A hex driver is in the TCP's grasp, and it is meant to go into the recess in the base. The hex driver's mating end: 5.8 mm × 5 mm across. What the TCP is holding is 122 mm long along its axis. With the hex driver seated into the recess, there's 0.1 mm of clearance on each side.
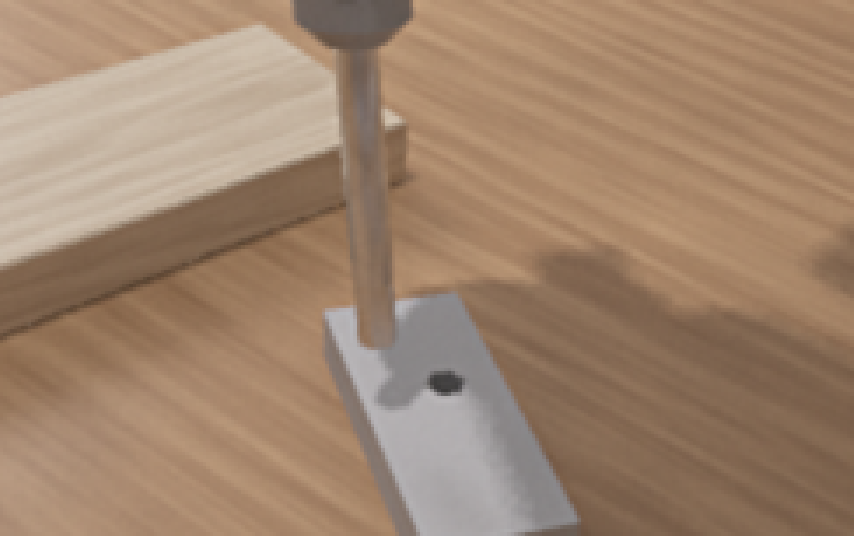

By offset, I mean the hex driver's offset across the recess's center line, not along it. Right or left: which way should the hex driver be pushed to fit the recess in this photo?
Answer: It should be pushed to the right.

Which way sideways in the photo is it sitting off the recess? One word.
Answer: left

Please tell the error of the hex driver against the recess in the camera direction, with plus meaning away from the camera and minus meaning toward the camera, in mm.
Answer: -5.1 mm

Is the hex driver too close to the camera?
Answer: Yes.

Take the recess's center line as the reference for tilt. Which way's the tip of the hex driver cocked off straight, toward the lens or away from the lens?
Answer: Toward

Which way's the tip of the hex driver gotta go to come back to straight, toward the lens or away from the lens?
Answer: Away

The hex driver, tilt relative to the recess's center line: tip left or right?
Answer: Right

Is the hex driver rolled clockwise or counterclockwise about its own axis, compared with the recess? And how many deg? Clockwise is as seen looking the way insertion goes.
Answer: Hard to tell from this view: probably between 20 degrees clockwise and 14 degrees counterclockwise. A closer look or another angle would help.

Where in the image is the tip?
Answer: [378, 342]

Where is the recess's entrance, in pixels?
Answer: [446, 382]

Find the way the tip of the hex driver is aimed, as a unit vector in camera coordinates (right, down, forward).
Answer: [-0.01, 0.82, 0.58]

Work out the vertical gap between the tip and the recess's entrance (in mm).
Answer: 11.1 mm

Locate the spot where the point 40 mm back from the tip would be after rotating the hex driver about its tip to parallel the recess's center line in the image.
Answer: [383, 87]

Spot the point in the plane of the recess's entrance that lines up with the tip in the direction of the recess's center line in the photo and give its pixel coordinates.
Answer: [377, 401]

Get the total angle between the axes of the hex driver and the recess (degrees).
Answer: 10 degrees
